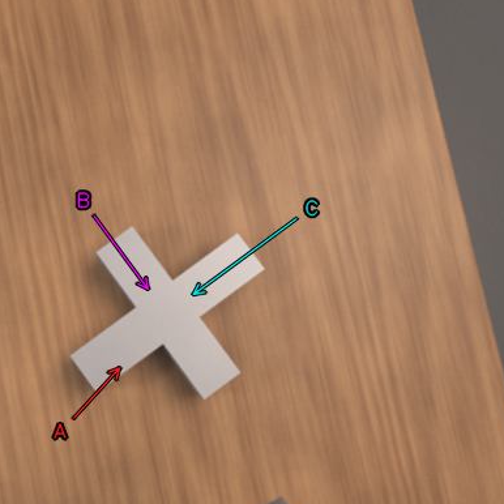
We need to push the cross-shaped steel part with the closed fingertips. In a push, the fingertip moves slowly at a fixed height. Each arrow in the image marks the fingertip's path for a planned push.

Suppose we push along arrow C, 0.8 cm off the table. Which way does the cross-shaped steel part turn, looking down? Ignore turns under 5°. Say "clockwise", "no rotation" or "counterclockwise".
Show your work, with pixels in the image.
The push goes from [296, 218] to [193, 294].
In the image, it goes mostly left.
The center of mass is at [166, 313].
The push's line passes through the center of mass.
Pushing left, through the center of mass, slides it with almost no turn.
Answer: no rotation
